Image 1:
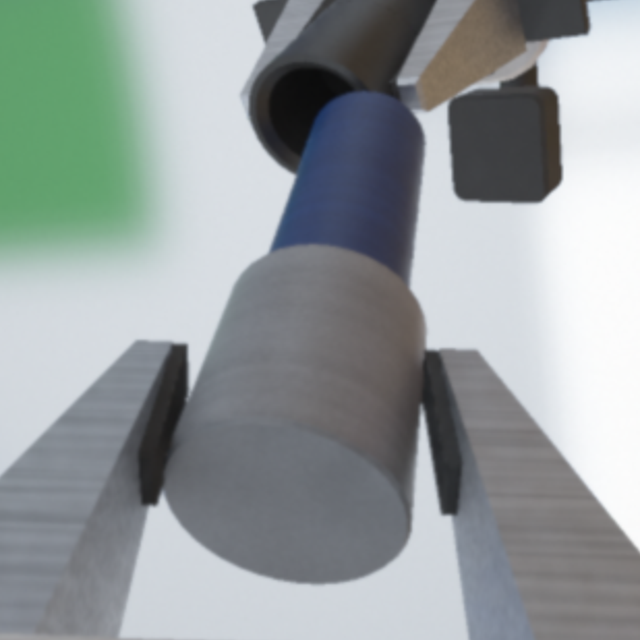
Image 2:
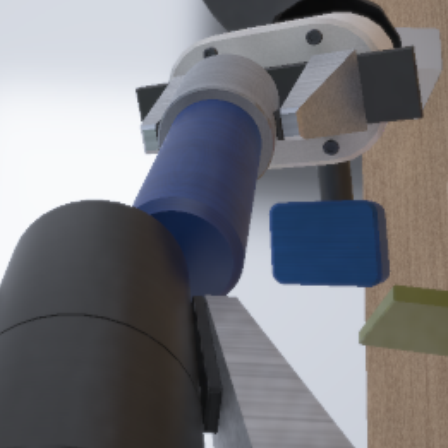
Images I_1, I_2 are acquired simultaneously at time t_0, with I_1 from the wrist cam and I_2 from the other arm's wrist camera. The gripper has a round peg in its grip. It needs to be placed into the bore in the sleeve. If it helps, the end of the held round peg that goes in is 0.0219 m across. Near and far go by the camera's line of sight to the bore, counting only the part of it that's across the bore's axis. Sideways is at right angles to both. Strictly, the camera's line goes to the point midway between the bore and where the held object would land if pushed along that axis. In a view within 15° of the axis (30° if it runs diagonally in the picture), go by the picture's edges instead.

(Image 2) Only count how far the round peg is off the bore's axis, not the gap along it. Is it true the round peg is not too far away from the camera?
Yes

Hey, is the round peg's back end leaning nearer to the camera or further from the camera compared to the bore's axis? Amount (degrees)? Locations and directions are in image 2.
3.4° nearer

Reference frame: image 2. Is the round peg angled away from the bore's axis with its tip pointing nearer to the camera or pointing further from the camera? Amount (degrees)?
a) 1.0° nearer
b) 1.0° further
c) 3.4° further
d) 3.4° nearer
c

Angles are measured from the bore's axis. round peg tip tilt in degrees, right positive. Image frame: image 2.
-11.7

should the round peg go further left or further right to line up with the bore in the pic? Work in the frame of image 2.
further left

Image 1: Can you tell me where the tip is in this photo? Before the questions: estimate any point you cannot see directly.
(369, 138)

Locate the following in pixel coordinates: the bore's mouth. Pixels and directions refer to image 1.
(314, 121)

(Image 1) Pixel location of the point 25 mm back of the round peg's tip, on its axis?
(351, 214)

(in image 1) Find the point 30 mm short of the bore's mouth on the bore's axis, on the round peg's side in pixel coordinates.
(248, 201)

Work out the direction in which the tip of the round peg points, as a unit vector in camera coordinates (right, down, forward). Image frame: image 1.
[0.18, -0.50, 0.85]

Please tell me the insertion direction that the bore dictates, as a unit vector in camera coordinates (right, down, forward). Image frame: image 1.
[0.38, -0.47, 0.79]

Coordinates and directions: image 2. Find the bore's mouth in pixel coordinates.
(98, 280)

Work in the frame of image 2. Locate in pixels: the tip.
(177, 258)

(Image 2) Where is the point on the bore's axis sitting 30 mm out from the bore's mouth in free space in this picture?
(109, 201)

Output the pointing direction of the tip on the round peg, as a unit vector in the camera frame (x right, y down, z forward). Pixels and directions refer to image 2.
[-0.27, 0.35, -0.90]

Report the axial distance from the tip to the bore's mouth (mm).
4

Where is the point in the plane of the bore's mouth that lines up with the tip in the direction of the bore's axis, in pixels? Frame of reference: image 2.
(178, 272)

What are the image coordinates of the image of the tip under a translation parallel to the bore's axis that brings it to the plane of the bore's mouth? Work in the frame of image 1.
(376, 128)
